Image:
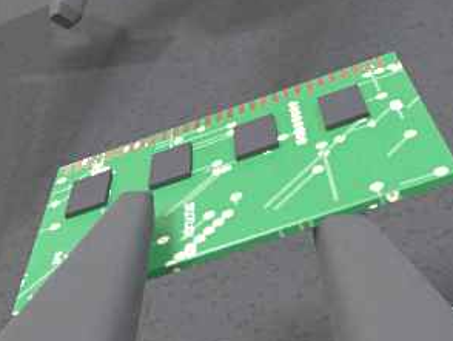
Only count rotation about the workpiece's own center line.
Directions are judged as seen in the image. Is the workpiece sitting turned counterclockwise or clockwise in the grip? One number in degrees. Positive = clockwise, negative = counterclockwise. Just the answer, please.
-19

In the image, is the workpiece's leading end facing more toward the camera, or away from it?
Away
